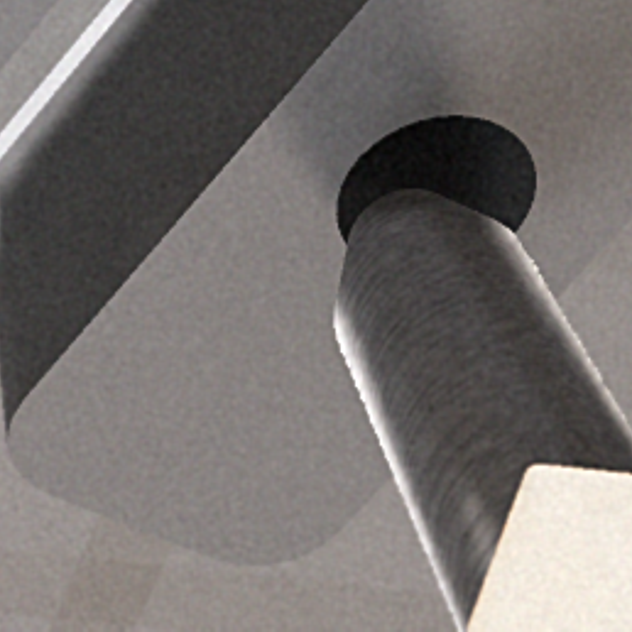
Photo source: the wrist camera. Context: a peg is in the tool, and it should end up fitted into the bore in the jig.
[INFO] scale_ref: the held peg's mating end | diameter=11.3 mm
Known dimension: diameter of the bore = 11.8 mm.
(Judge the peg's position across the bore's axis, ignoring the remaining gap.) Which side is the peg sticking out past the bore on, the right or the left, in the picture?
left
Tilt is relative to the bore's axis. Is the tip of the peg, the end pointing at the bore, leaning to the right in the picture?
No
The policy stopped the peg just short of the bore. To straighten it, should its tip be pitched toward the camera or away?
Its tip should be pitched toward the camera.
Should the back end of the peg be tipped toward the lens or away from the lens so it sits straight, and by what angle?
Away from the lens, 11°
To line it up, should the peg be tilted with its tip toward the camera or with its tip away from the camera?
Tilt it 11° with its tip toward the camera.
